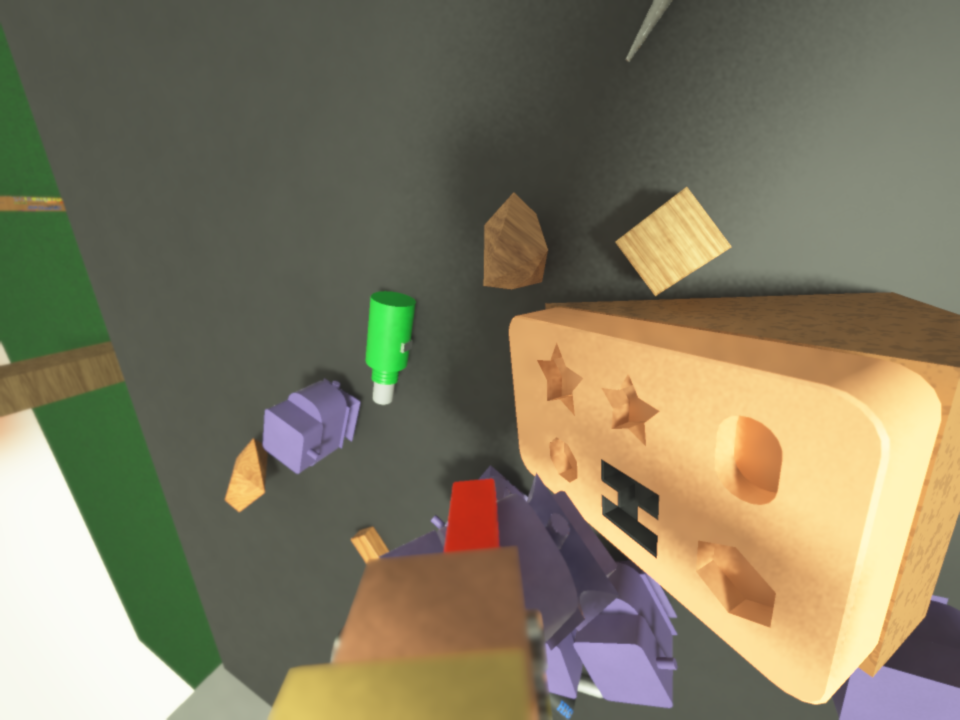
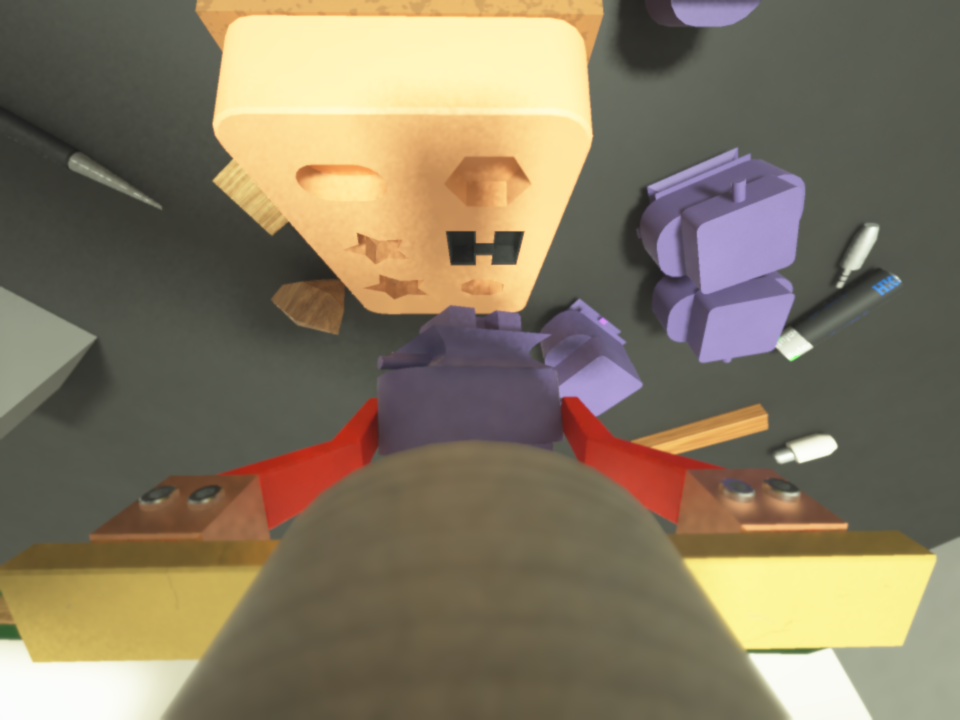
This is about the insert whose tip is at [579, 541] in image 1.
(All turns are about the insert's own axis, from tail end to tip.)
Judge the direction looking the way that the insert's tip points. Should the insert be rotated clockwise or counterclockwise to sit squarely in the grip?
Counterclockwise

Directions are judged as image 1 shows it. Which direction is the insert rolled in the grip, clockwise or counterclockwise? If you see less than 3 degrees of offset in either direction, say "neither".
Clockwise
